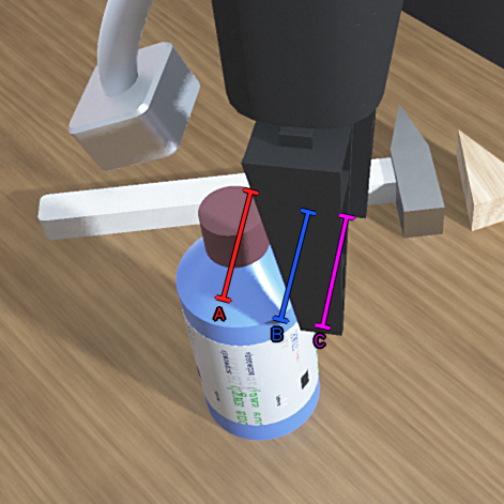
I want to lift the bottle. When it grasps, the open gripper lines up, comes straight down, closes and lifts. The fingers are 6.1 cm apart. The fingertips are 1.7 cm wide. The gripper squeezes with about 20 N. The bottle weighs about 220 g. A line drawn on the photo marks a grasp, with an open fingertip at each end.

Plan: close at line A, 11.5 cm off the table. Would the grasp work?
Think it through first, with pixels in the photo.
Open fingertips: (223, 299) and (250, 191)
Way in: clear.
The fingers overlap it by 2.3 cm from their tips.
Width at the pads: 2.8 cm
Once gripped, the pads press on it about 20° from head-on.
Weight: about 220 g
Center of mass: (251, 324), 0.1 cm horizontally from the middle of where it's gripped
The pads can hold that.
Answer: Yes.
